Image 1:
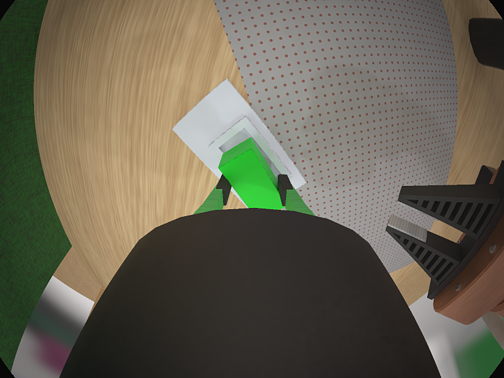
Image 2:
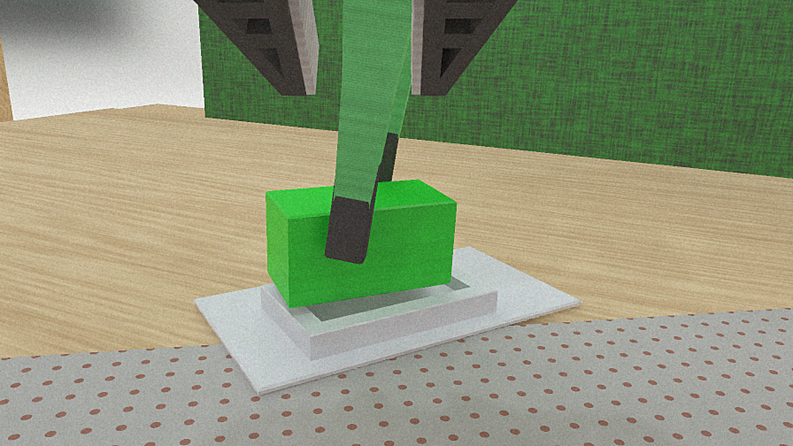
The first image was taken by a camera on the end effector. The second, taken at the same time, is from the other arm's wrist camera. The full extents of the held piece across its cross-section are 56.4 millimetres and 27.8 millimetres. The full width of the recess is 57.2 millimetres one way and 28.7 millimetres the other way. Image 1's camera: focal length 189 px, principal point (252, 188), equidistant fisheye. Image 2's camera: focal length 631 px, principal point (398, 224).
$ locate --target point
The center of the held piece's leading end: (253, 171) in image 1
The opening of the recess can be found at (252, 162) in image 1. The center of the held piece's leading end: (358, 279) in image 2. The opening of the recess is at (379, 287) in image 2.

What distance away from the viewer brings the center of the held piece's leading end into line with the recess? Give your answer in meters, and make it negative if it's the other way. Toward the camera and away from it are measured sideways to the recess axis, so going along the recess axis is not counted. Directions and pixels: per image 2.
0.0007

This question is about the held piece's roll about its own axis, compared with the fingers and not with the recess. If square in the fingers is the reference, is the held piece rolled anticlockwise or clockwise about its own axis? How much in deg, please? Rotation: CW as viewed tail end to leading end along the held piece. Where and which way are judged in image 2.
Anticlockwise, 31°

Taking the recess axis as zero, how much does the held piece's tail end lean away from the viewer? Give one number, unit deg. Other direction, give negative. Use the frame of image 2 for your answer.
-2

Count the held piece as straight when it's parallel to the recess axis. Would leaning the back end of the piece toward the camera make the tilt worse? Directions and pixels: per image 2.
Yes

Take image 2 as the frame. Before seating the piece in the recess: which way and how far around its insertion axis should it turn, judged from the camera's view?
counterclockwise 7°
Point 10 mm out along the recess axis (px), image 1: (251, 167)
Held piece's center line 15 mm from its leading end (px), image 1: (254, 179)
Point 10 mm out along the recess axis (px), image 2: (380, 260)
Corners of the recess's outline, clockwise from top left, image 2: (286, 288), (425, 260), (470, 286), (321, 321)
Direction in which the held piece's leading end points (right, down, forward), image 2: [-0.05, 0.94, 0.33]
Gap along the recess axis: 0.0033 m
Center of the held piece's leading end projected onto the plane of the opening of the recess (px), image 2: (358, 288)
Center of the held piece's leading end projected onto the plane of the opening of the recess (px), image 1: (253, 169)
